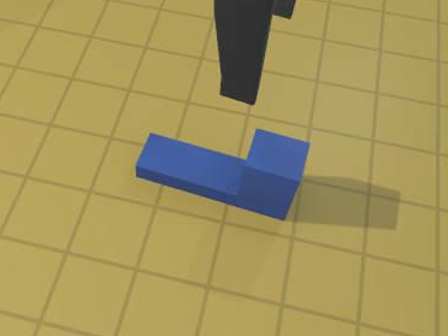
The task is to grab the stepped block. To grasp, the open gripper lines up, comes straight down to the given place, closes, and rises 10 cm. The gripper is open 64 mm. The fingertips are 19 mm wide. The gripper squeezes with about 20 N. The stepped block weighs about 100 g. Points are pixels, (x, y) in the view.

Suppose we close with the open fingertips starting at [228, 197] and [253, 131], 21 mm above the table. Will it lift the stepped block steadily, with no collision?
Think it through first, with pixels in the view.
Way in: clear.
The fingers overlap it by 37 mm from their tips.
Width at the pads: 32 mm
Once gripped, the pads press on it head-on.
Weight: about 100 g
Center of mass: [240, 173], 3 mm horizontally from the middle of where it's gripped
The pads can hold that.
Answer: Yes
